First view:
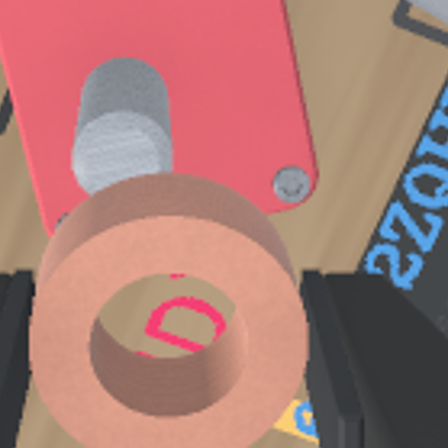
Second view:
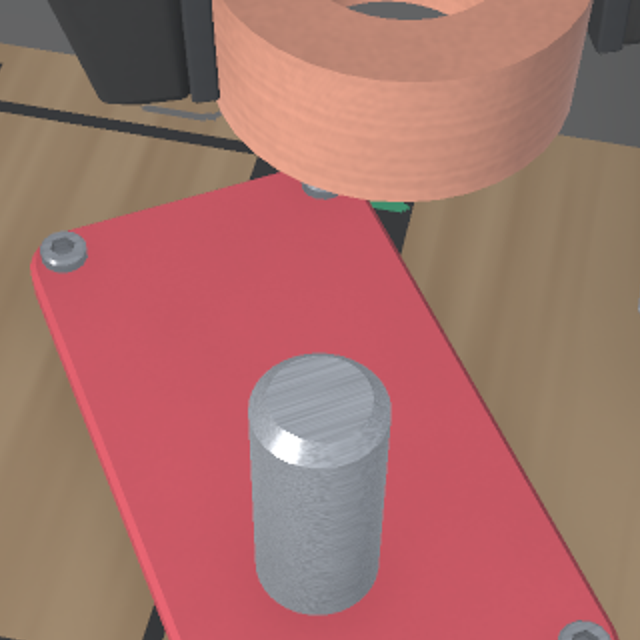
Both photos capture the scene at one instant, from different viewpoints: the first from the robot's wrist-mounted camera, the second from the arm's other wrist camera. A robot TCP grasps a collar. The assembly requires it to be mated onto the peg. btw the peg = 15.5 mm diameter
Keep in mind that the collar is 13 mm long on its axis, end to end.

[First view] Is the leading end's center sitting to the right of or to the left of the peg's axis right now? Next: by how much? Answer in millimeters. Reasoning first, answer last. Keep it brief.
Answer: Leading end at (165, 292), peg at (122, 164)
Gap along the axis ≈ 44.1 mm
Pushed straight on, it lands at (159, 164)
Its miss has a component of 37.0 px to the right
Scale that way ≈ 6.61 px/mm
Offset = 37.0 / 6.61 = 5.6 mm
So: Right, 5.6 mm
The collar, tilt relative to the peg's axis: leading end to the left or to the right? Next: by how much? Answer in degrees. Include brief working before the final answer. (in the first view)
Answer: Leading end at (165, 292)
10 mm back along its center line: (168, 334)
If it were straight, that would be at (167, 332)
The difference has a component of 0.5 px to the right
At about 9.16 px/mm, that's 0.5 / 9.16 = 0.1 mm
Its tail end leans asin(0.1 / 10) = 1° that way, so its leading end points to the left
So: Left, 1°
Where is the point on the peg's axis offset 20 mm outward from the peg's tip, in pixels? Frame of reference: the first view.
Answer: (120, 214)
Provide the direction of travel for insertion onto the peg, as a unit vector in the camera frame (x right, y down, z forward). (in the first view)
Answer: [-0.02, -0.22, 0.98]
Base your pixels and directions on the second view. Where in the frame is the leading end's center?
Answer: (392, 70)
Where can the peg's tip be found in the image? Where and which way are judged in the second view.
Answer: (320, 398)
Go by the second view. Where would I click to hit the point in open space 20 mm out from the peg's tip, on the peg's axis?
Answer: (322, 272)
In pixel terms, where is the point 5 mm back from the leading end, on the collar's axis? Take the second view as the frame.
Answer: (396, 22)
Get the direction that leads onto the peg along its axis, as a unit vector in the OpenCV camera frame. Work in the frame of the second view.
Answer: [-0.02, 0.57, 0.82]
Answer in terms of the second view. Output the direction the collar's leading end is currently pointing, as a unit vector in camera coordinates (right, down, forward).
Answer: [-0.03, 0.55, 0.84]
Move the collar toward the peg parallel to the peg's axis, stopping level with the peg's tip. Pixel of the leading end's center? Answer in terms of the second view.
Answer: (371, 391)
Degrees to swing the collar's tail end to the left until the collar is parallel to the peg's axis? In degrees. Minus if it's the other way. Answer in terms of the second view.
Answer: 1
